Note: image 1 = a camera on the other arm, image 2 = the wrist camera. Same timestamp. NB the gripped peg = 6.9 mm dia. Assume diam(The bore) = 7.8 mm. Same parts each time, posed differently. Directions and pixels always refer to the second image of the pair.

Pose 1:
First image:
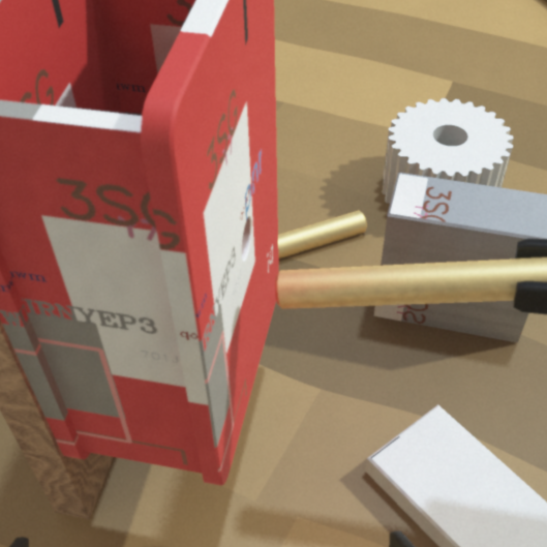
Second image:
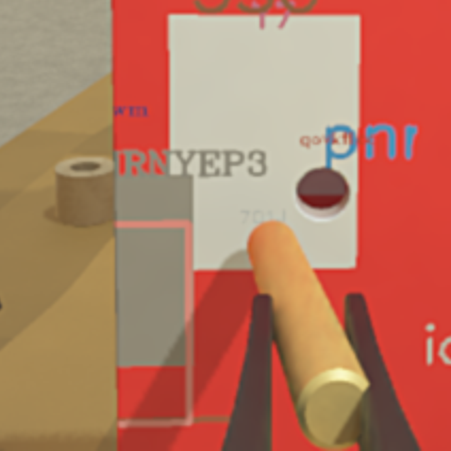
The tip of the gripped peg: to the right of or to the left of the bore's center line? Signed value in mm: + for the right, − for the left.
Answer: -7

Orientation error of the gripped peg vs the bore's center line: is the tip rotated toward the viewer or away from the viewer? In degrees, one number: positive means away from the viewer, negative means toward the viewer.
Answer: 10

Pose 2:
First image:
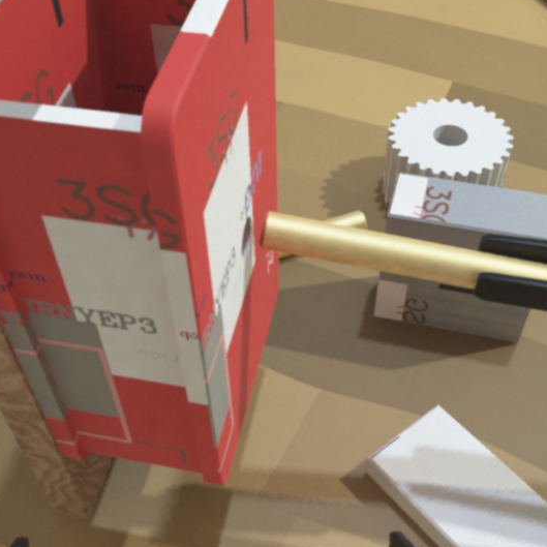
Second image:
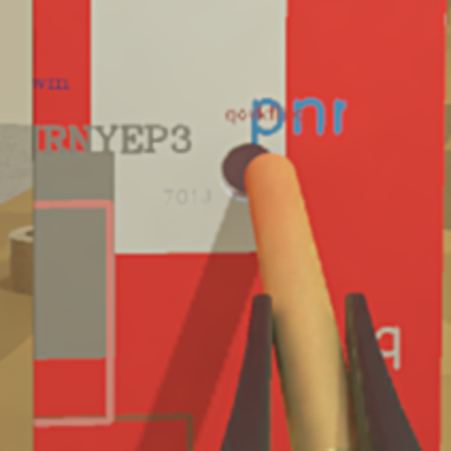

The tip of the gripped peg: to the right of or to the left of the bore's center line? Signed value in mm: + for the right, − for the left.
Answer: 3

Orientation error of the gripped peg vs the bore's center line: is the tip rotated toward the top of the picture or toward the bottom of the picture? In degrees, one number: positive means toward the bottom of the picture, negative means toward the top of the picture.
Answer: -10

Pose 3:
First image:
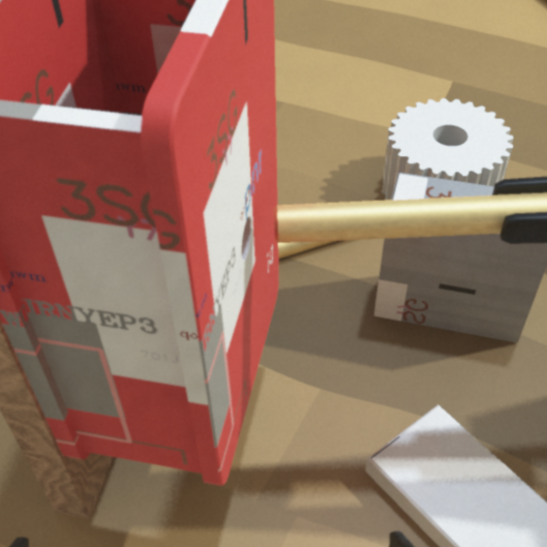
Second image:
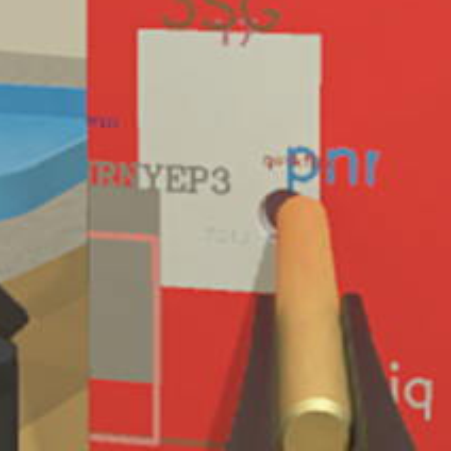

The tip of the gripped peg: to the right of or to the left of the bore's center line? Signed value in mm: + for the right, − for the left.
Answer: 3

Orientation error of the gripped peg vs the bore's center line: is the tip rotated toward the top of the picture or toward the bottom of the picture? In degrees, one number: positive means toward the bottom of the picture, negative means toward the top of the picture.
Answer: 1

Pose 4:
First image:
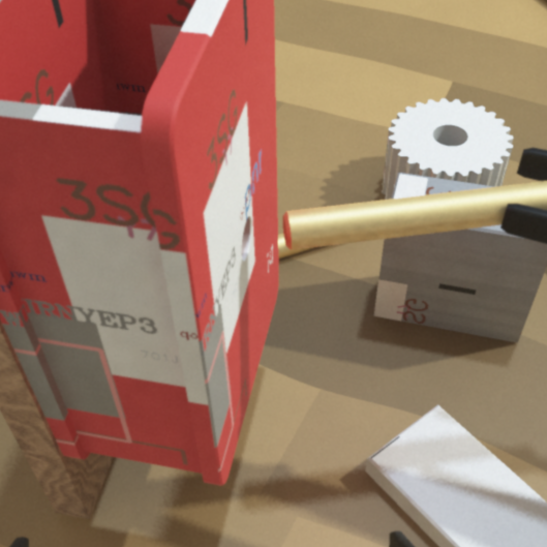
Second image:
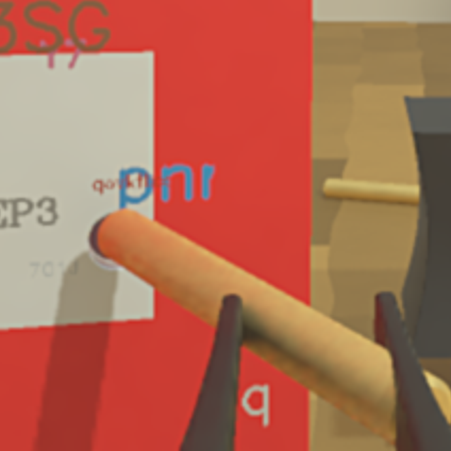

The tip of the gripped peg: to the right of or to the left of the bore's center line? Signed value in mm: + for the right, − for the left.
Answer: 1

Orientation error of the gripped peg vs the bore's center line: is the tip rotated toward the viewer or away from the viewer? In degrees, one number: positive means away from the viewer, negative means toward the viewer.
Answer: -3

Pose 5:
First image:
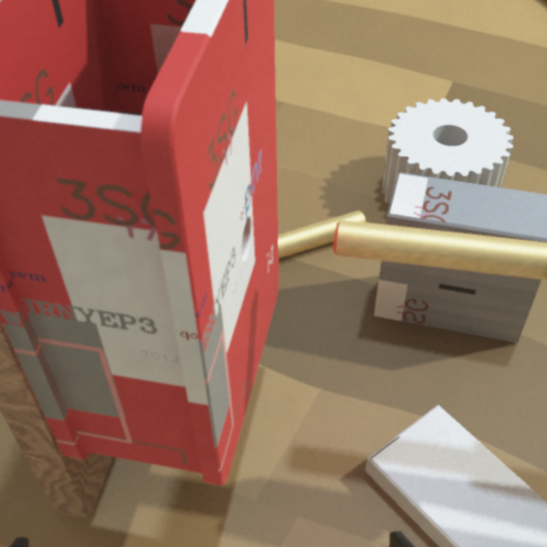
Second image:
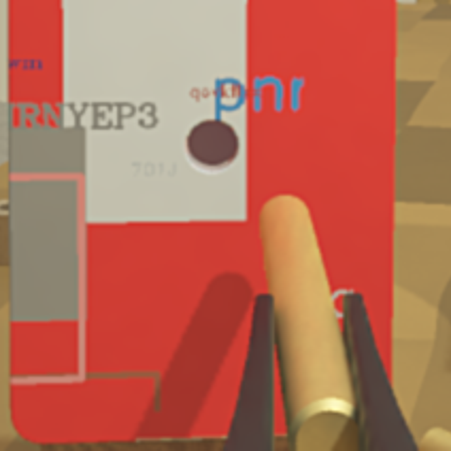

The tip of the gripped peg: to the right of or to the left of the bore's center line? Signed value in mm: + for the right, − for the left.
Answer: 10

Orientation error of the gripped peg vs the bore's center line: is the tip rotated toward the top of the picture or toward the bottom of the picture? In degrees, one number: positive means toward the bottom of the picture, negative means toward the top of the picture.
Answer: 0
